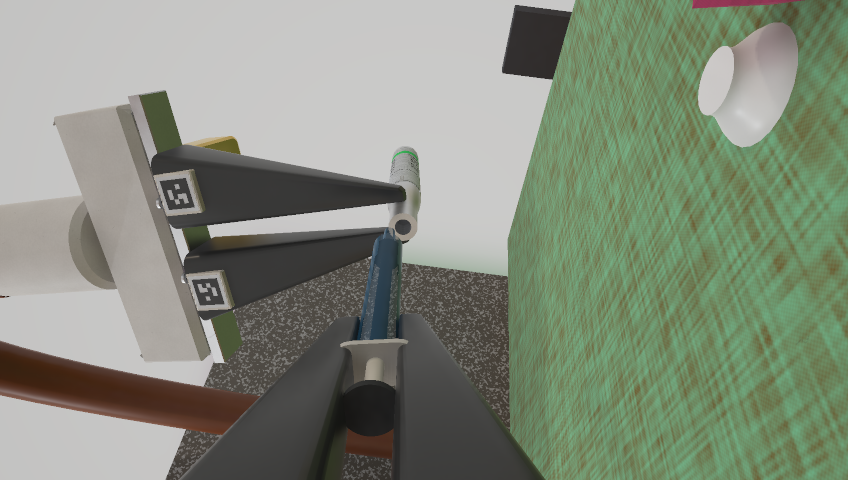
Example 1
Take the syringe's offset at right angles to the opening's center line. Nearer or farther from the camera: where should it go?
farther

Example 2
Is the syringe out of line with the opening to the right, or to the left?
left
